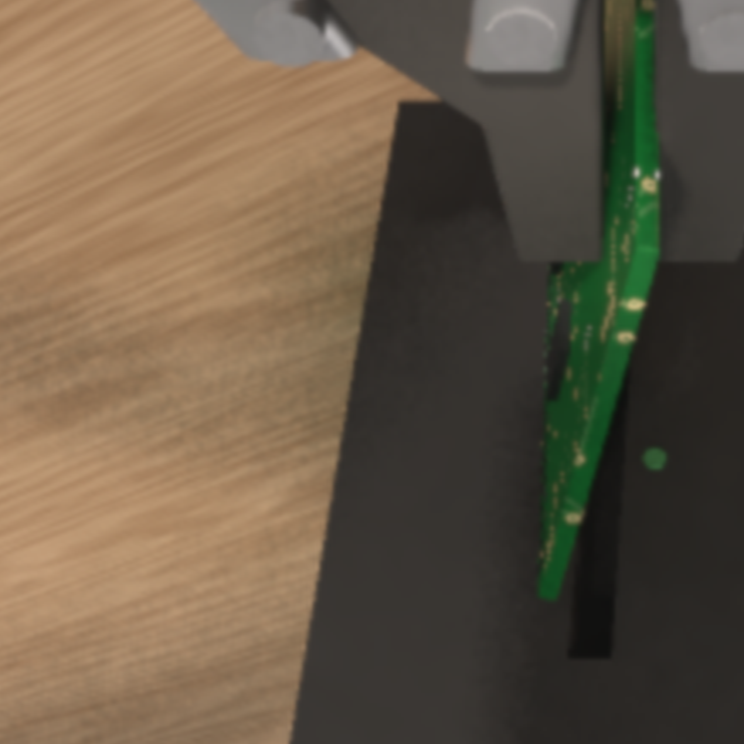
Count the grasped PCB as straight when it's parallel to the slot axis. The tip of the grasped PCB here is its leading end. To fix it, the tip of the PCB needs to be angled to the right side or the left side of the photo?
It needs to be angled to the right side.

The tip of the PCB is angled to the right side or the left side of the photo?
It is angled to the left side.

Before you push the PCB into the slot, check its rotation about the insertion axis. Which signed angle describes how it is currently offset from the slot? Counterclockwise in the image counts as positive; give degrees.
+3°

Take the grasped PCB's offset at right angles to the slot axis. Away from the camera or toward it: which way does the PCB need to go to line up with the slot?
toward

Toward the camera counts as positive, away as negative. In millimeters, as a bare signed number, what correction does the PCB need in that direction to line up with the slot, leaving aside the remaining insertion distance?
3.8

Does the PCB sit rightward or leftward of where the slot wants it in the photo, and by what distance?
Leftward, 4.4 mm
